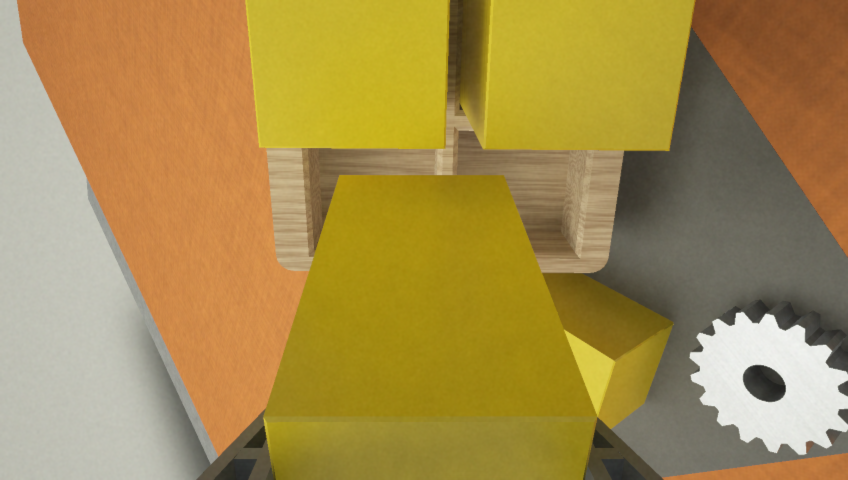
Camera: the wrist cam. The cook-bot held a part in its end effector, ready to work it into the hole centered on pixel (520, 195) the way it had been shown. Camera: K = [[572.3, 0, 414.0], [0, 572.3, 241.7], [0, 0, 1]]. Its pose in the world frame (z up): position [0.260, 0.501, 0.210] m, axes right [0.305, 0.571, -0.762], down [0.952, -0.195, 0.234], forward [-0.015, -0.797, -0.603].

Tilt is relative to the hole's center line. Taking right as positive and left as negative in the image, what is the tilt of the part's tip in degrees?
1.7°
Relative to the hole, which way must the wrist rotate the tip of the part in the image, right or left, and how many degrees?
Left, 1.7 degrees
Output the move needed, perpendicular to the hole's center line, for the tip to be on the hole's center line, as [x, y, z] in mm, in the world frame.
[9.9, 20.7, -26.9]
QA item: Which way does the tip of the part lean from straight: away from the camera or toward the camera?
The tip leans 5.8° toward the camera.
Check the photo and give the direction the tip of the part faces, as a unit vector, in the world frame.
[-0.46, -0.62, -0.64]
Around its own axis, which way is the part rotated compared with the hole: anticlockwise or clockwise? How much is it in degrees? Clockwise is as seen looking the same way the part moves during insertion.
Anticlockwise, 0.4°
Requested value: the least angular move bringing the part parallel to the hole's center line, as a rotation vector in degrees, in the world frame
[-2, -4, 5]
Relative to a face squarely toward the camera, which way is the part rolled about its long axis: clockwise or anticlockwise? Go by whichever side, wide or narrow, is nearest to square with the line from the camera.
Clockwise
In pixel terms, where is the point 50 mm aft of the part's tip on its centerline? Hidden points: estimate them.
(424, 363)
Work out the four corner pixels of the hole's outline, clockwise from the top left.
(458, 131), (591, 132), (576, 254), (454, 253)
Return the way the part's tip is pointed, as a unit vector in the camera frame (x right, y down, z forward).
[0.00, -0.47, 0.88]
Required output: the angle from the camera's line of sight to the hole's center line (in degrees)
19.9°
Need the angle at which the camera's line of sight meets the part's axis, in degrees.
28.3°
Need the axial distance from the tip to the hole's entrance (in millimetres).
45.1 mm
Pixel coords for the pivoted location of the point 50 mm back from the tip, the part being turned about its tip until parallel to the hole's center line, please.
(423, 341)
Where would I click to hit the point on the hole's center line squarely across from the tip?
(547, 243)
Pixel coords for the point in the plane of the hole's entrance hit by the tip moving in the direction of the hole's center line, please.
(419, 198)
